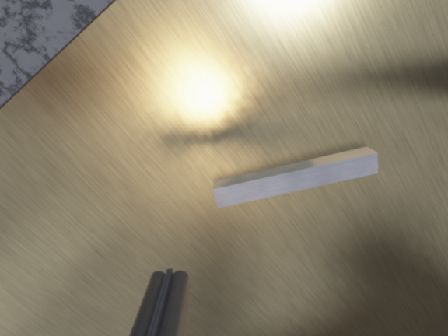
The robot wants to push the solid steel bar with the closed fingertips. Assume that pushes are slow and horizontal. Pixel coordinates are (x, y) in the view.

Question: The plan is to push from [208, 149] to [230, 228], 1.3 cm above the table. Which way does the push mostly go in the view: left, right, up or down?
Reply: down

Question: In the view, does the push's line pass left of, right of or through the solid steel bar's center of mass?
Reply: Left of it

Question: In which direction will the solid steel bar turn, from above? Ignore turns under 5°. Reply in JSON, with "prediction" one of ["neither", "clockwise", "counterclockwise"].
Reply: {"prediction": "counterclockwise"}
